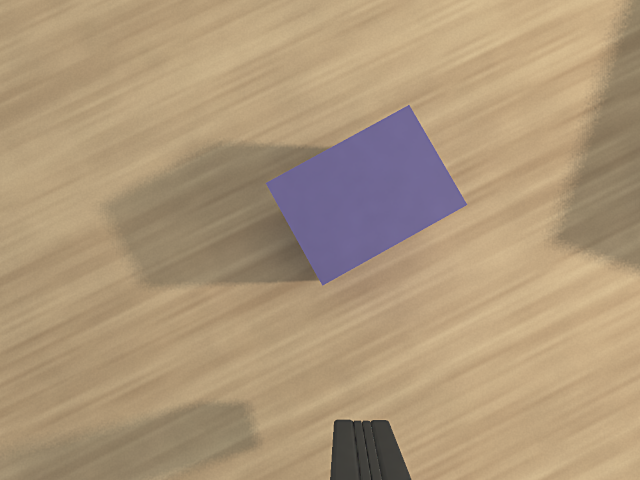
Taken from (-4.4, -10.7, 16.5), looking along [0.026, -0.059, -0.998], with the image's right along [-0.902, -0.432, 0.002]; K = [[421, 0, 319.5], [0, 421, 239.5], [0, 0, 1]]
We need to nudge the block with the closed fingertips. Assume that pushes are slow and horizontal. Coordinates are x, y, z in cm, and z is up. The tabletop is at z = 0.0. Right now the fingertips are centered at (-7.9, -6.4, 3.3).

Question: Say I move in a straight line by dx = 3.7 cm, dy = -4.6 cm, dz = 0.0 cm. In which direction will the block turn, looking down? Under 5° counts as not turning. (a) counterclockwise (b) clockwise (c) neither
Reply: b
